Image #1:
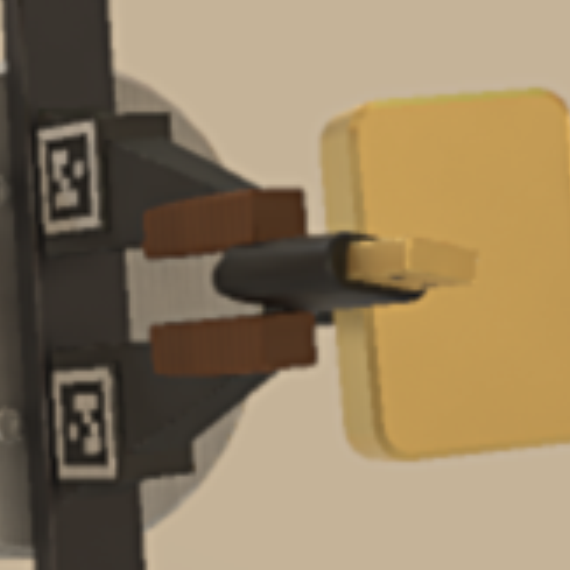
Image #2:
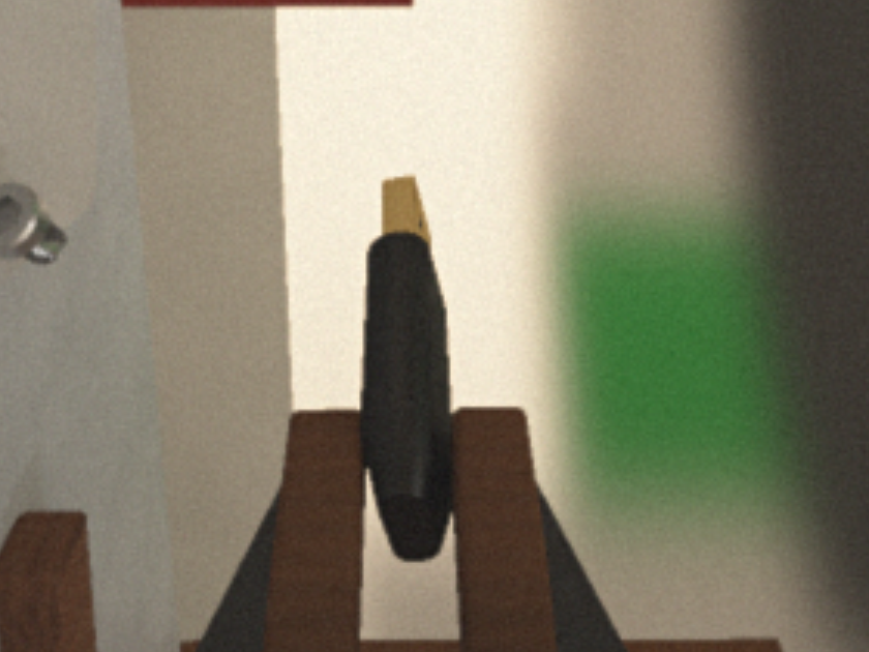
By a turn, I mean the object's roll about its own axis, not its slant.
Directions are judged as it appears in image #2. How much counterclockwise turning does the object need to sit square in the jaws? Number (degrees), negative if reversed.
-11
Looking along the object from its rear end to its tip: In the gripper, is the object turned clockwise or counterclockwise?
counterclockwise
